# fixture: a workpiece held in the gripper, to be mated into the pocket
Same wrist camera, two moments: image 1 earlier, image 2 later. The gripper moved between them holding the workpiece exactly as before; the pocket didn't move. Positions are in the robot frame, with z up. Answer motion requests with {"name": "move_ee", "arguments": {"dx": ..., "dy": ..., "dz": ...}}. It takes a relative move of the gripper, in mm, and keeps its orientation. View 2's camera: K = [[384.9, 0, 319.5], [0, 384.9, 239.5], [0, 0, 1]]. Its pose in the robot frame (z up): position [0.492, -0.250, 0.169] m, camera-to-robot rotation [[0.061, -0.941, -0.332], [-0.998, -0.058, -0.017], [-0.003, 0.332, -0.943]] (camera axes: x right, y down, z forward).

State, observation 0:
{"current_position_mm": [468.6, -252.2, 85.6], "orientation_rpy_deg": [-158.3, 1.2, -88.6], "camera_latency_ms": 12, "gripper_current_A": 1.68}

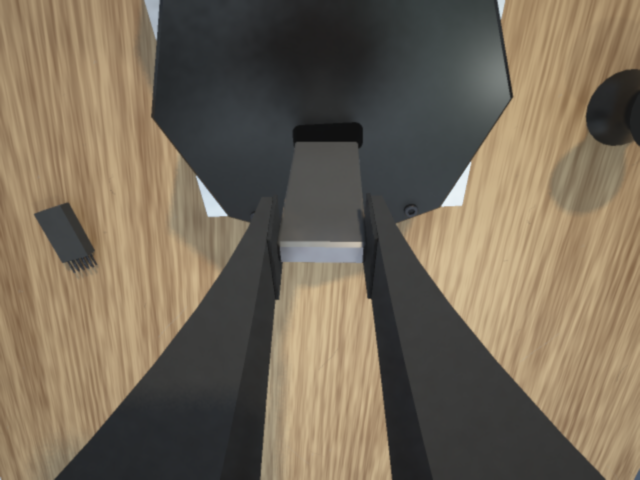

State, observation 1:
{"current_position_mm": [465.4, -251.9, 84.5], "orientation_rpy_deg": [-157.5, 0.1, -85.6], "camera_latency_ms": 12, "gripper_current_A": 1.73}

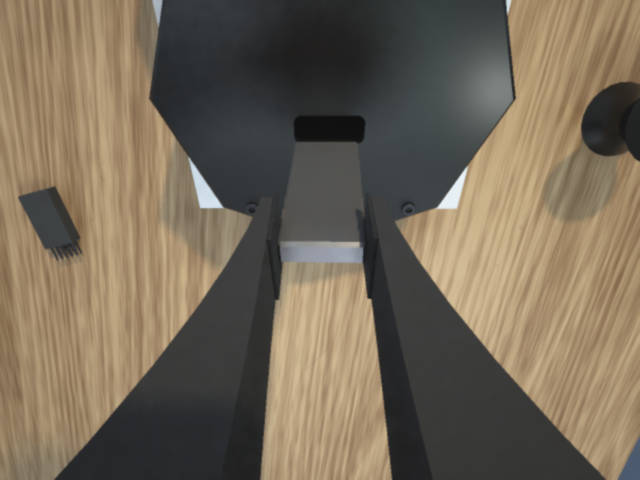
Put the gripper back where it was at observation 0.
{"name": "move_ee", "arguments": {"dx": 3.2, "dy": -0.3, "dz": 1.1}}
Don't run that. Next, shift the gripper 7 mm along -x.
{"name": "move_ee", "arguments": {"dx": -7.0, "dy": 0.0, "dz": 0.0}}
